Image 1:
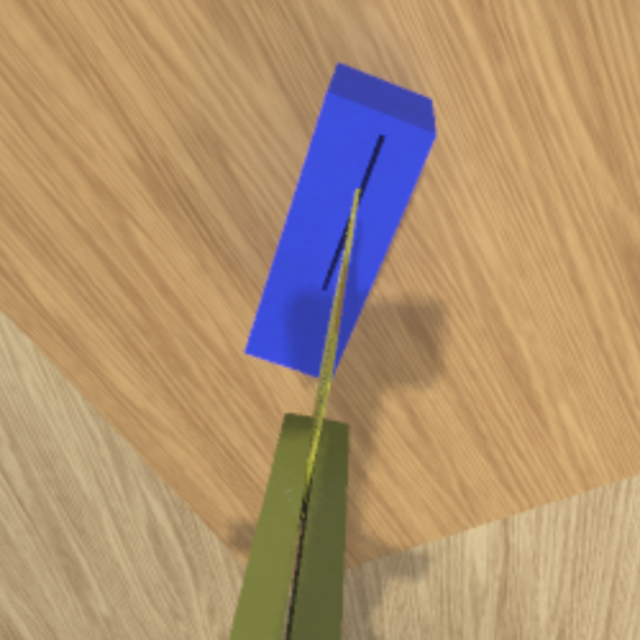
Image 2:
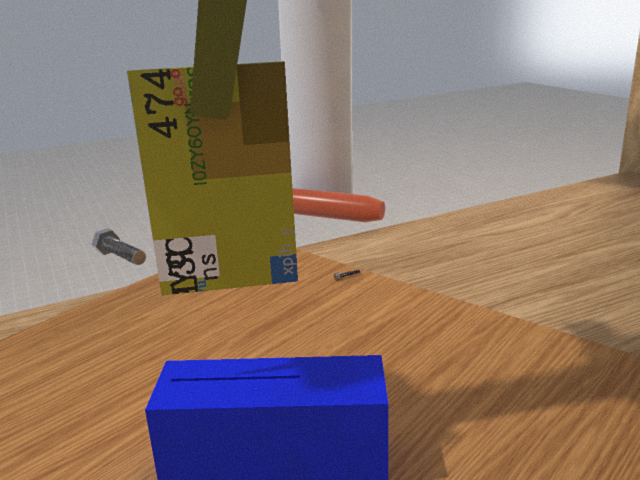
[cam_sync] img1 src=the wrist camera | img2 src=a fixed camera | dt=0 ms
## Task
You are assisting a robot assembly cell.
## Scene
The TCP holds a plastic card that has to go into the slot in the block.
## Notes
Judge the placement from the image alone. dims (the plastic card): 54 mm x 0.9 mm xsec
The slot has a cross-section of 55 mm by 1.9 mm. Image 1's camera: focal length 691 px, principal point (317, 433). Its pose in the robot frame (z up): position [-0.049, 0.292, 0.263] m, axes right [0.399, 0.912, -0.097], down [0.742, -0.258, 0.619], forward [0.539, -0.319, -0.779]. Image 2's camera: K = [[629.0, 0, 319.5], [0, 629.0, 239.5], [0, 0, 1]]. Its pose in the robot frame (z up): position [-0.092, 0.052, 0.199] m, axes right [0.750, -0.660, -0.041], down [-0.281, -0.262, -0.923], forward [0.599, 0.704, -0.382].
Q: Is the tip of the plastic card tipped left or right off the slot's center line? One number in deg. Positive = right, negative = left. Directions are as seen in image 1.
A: 0
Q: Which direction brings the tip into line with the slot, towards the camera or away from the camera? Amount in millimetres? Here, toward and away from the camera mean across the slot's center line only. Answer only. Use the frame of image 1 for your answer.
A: 2.2 mm towards
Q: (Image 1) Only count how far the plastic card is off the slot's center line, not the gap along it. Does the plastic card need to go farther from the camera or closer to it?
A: Closer to the camera, by 2.2 mm.
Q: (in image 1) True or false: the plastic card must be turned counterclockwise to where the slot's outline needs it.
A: False
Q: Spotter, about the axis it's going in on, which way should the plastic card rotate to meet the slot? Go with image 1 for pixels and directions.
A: Clockwise
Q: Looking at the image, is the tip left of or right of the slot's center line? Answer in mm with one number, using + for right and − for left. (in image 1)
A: -0.6
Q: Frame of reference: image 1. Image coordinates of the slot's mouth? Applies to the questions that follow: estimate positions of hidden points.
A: (351, 218)
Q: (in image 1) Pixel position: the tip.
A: (338, 283)
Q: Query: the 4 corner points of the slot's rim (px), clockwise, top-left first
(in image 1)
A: (379, 135), (385, 137), (326, 290), (321, 288)
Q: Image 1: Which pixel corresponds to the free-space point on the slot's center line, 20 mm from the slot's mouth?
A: (347, 243)
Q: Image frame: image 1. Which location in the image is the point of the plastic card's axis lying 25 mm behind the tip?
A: (331, 328)
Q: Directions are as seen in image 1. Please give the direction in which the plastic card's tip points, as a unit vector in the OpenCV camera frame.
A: [0.10, -0.62, 0.78]
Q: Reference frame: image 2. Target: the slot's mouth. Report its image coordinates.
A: (235, 378)
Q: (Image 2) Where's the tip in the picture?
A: (230, 288)
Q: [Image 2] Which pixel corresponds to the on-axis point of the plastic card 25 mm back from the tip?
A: (224, 229)
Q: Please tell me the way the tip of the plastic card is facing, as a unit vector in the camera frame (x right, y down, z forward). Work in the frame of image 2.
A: [0.04, 0.92, 0.38]
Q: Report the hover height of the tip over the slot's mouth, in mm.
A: 42.8
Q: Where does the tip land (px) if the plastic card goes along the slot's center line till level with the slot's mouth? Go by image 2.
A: (240, 378)
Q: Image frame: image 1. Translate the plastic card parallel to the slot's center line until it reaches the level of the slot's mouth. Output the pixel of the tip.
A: (348, 224)
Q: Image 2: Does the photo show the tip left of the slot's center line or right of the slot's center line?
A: right
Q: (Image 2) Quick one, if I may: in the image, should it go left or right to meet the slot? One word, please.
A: left
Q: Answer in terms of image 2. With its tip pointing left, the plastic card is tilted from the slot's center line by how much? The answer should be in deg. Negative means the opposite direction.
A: 0
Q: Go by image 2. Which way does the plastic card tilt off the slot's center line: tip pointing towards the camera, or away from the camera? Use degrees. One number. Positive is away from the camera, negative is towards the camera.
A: 0
